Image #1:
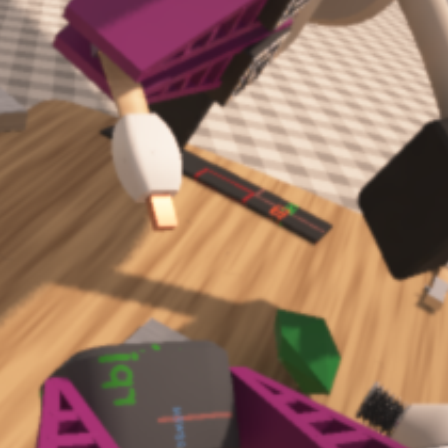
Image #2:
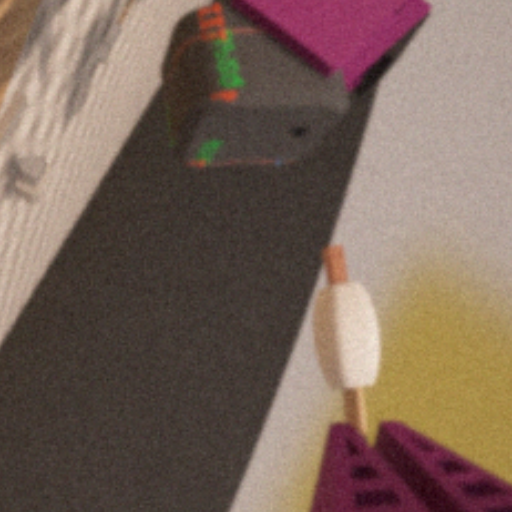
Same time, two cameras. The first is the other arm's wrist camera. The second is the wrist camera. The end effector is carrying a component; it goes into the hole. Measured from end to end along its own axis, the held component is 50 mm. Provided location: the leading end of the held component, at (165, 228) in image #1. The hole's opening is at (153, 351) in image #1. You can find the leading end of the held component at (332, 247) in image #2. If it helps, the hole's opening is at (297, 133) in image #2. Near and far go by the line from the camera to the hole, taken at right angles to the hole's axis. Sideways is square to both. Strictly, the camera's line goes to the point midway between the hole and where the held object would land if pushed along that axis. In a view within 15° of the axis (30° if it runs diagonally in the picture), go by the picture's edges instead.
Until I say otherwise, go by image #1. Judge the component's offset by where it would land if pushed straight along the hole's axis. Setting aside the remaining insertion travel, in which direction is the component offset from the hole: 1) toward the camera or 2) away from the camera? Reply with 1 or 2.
2
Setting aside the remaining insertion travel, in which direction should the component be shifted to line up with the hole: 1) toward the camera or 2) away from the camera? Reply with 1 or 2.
1
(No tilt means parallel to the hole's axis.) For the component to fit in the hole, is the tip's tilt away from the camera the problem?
Yes
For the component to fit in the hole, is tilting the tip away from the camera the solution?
No
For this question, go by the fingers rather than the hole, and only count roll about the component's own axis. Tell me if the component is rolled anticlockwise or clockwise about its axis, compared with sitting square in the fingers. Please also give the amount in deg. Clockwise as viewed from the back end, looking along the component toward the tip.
Hard to tell from this view: probably between 13° clockwise and 19° anticlockwise. I'd look again from closer, or from another side.
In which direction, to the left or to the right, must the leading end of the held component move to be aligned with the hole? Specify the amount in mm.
5.1 mm left
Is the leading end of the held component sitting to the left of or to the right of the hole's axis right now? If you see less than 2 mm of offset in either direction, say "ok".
Right
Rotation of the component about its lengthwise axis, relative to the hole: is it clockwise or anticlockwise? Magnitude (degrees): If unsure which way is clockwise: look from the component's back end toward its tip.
Hard to tell from this view: somewhere between 20° clockwise and 12° anticlockwise. A closer look or another angle would help.
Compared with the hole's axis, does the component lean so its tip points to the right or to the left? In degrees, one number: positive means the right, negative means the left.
3
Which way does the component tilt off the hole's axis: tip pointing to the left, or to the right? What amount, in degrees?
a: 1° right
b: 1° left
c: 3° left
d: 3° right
d
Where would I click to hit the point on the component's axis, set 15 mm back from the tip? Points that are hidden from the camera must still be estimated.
(142, 144)
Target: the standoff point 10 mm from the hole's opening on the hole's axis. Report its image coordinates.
(143, 287)
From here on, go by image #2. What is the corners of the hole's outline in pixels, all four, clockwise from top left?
(293, 128), (309, 128), (300, 138), (285, 138)
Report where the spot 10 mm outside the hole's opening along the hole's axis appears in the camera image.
(308, 195)
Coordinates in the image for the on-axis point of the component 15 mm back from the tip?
(347, 355)
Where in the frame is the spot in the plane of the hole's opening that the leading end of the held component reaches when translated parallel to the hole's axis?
(308, 117)
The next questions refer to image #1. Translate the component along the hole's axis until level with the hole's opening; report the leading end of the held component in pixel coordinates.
(186, 350)
